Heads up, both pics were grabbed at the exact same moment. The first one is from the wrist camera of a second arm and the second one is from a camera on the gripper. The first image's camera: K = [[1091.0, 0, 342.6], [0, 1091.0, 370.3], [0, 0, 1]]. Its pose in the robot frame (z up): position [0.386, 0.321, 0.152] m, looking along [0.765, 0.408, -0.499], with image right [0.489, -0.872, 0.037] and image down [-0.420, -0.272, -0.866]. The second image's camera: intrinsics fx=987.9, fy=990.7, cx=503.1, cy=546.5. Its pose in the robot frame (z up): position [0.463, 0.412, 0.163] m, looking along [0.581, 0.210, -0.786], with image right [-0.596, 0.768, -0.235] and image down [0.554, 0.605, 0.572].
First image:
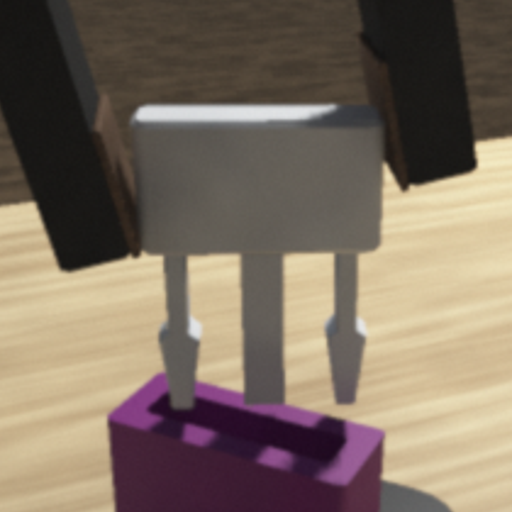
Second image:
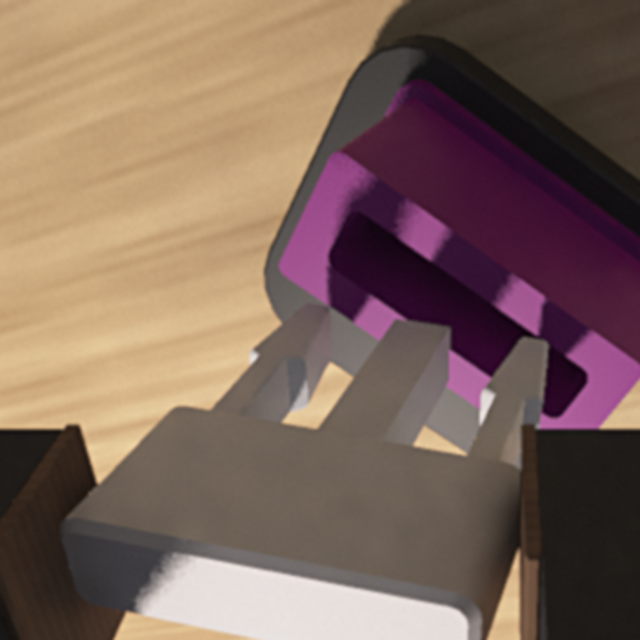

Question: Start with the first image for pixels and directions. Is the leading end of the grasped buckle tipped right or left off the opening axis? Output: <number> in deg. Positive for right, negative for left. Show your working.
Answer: Leading end at (264,395)
50 mm back along its center line: (259,129)
If it were straight, that would be at (264,132)
The difference has a component of 5.5 px left
At about 6.16 px/mm, that's 5.5 / 6.16 = 0.9 mm
Its back end leans asin(0.9 / 50) = 1° that way, so its leading end points right
Answer: 1
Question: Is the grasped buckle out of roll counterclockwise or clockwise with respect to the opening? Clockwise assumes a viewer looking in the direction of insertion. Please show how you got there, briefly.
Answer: Across its leading end, its midline runs from (173,398) to (353,393)
Matched to the opening, that would run from (186,377) to (346,414)
So it's rolled about 28° counterclockwise
Answer: Counterclockwise
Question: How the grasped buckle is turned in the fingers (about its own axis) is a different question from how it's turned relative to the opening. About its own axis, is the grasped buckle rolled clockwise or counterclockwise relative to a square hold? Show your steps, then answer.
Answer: Across its leading end, its midline runs from (173,398) to (353,393)
Square in the fingers, that would run from (173,400) to (353,390)
So it's rolled about 3° clockwise
Answer: Clockwise
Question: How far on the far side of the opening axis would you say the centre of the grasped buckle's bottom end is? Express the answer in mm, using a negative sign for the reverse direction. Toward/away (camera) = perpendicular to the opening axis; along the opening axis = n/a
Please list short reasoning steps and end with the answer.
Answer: The first image: leading end at (264,395), opening at (245,424)
The second image: leading end at (423,348), opening at (458,319)
Let g be the gap along the axis, d the offset away from the first image's camera, and s the offset to the right in the first image
s ≈ 3.5 mm
In the first image it looks 5.3 mm out along the axis: 0.84 g + 0.54 d - 0.01 s = 5.3
In the second image it looks -1.6 mm across the axis (right is positive): 0.49 d - 0.87 s = -1.6
Solving: g = 4.5 mm, d = 2.9 mm
Answer: 2.9
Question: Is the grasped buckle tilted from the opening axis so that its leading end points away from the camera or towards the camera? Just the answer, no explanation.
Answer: Towards
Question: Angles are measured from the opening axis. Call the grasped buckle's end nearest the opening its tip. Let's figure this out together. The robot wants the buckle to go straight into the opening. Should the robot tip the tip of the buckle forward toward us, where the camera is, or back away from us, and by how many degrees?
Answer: Back away from us, 2 degrees.
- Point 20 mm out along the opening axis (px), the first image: (244,328)
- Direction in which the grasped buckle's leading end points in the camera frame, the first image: [-0.02, 0.88, 0.47]
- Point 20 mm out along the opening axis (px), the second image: (412,385)
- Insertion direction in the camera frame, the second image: [0.23, -0.57, 0.79]
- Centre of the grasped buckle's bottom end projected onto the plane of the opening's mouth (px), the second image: (433,335)
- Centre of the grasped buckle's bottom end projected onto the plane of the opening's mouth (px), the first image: (264,415)
